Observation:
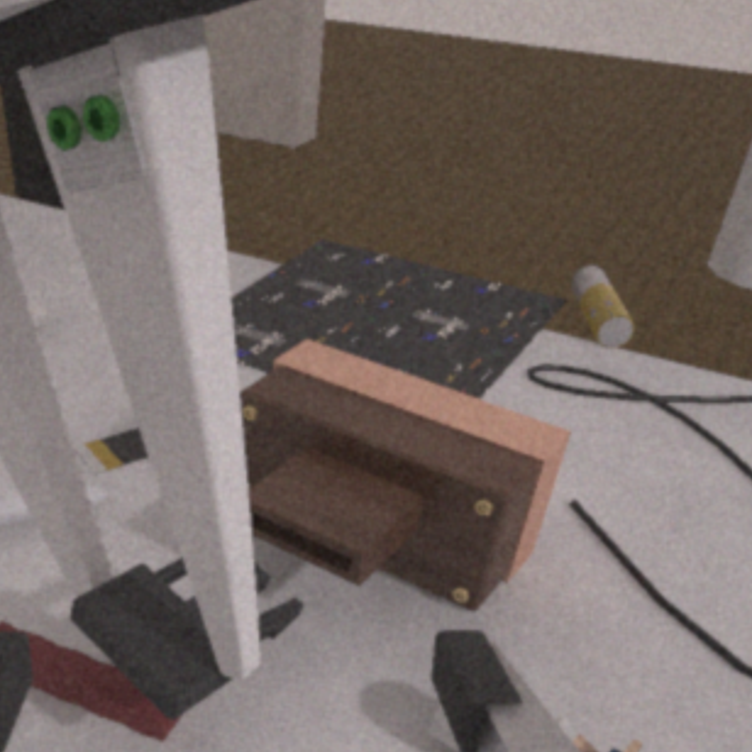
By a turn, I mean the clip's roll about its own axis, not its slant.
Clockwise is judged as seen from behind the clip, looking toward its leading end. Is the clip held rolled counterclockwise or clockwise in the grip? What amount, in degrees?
clockwise, 32 degrees

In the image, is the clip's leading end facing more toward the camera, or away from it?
away
